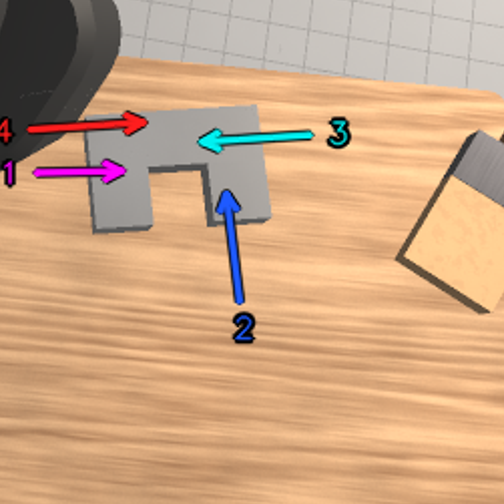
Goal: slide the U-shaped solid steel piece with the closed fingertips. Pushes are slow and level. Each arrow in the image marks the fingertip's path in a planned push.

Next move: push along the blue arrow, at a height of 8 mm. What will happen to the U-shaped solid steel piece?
It slides, and turns counterclockwise by about 20° (seen from above).
